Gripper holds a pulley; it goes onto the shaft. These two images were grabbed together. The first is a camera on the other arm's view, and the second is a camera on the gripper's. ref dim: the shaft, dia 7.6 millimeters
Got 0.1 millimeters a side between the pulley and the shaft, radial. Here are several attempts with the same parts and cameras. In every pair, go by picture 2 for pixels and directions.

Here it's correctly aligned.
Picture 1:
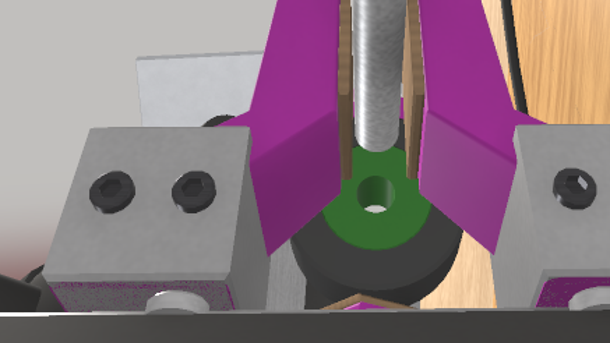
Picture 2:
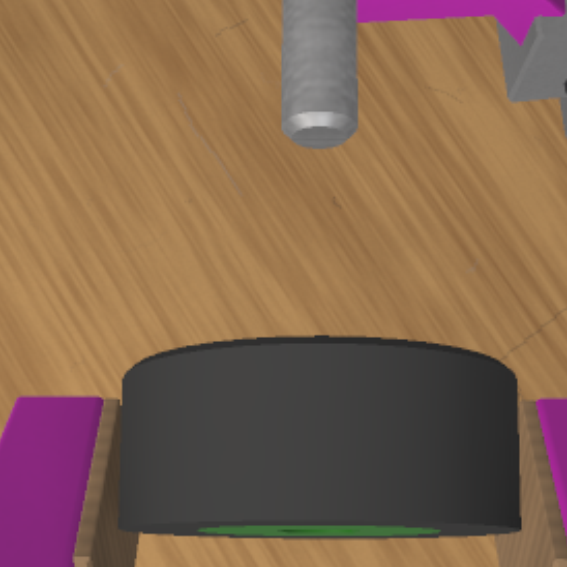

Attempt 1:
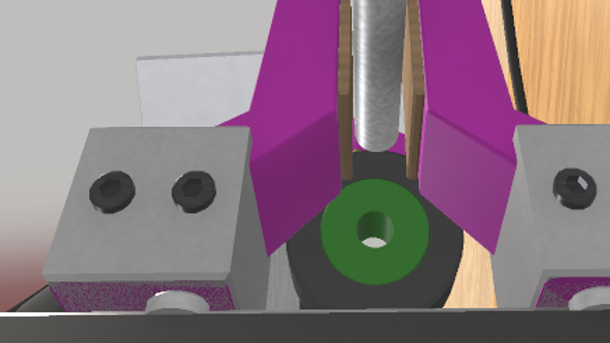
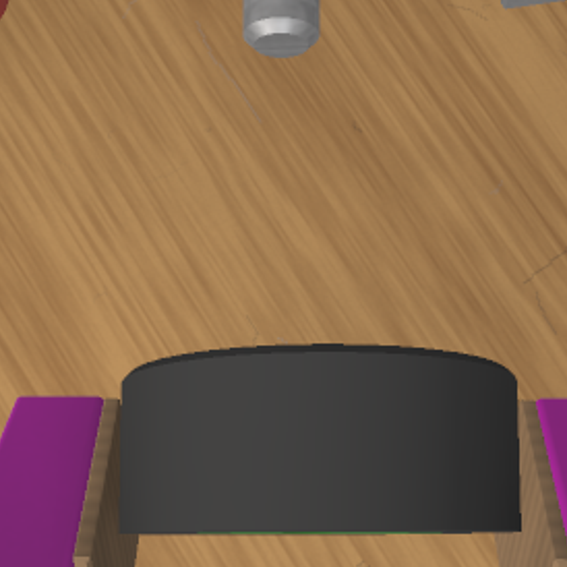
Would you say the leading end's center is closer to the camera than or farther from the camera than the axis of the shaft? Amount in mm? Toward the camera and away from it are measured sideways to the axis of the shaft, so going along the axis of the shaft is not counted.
0.4 mm closer

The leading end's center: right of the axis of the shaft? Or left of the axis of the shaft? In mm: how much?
3.6 mm right

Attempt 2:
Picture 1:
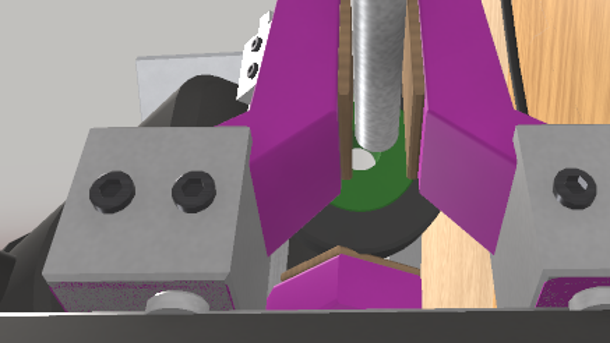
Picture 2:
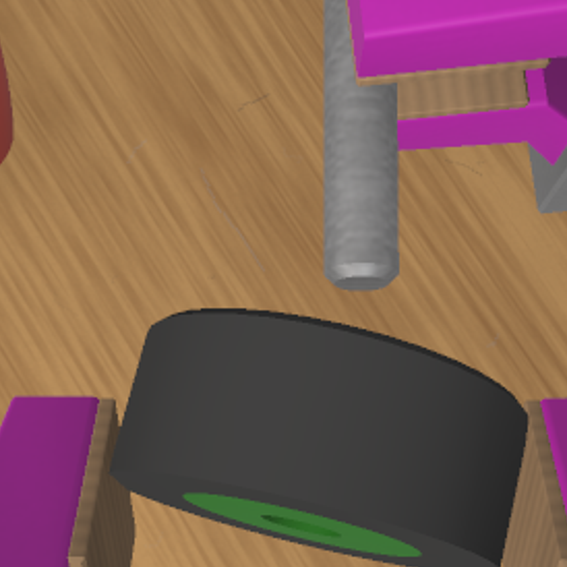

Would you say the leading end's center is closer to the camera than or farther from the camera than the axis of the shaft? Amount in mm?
3.2 mm closer

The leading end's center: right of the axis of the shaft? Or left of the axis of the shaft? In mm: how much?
2.4 mm left
